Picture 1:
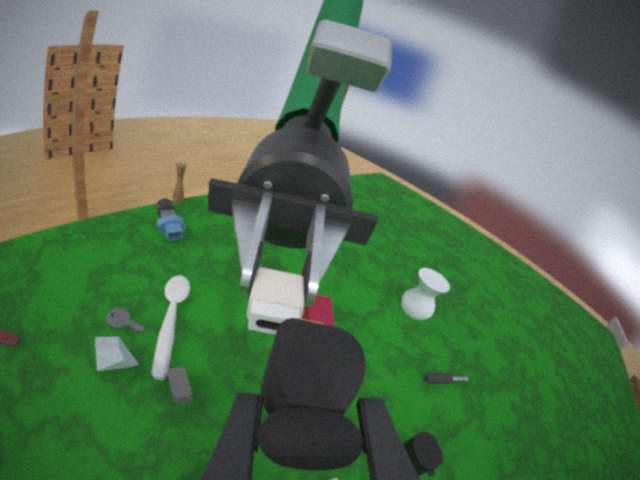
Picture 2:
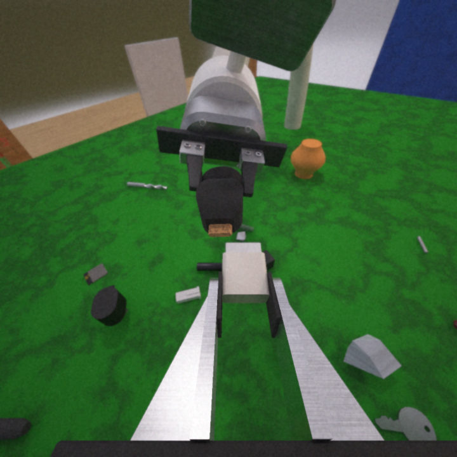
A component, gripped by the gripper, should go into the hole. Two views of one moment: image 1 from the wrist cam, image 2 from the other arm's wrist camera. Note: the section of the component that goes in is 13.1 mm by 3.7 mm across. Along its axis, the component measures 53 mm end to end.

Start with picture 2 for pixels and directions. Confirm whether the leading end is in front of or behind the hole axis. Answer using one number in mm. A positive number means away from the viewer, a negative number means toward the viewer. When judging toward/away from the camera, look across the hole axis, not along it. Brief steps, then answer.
Picture 2: leading end at (220, 234), hole at (242, 246)
Picture 1: leading end at (309, 323), hole at (273, 325)
Let g be the gap along the axis, d the offset away from picture 2's camera, and s the offset to the right in picture 2
s ≈ -12.6 mm
In picture 2 it looks 7.1 mm out along the axis: 0.85 g - 0.52 d - 0.03 s = 7.1
In picture 1 it looks -2.4 mm out along the axis: 0.7 g + 0.72 d - 0.06 s = -2.4
Solving: g = 3.3 mm, d = -7.6 mm
Answer: -7.6
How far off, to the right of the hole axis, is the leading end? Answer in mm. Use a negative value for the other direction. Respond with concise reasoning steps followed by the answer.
Leading end at (220, 234), hole at (242, 246)
Gap along the axis ≈ 3.2 mm
Pushed straight in, it lands at (219, 239)
Its miss has a component of 22.6 px to the left
Scale that way ≈ 1.79 px/mm
Offset = 22.6 / 1.79 = 12.6 mm
Answer: -12.6
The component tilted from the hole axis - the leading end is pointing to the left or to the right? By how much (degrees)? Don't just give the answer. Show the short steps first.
Leading end at (220, 234)
50 mm back along its center line: (221, 176)
If it were straight, that would be at (221, 176)
The difference has a component of 0.0 px to the left
At about 1.43 px/mm, that's 0.0 / 1.43 = 0.0 mm
Its rear end leans asin(0.0 / 50) = 0° that way
Answer: 0°
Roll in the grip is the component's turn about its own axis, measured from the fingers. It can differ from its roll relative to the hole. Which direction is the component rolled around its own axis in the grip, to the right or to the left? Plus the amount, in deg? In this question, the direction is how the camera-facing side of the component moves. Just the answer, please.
left, 11°
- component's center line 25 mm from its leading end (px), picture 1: (310, 378)
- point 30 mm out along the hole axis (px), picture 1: (265, 389)
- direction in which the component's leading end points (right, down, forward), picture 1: [-0.04, -0.45, 0.89]
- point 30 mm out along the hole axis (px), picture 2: (240, 208)
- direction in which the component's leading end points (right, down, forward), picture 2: [0.00, 0.80, -0.60]
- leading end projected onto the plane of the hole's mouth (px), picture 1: (309, 318)
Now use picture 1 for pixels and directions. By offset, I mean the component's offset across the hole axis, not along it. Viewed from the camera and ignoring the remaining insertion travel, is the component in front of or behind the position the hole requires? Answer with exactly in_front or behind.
in_front
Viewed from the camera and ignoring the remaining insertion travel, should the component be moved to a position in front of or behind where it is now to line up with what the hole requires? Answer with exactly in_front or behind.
behind
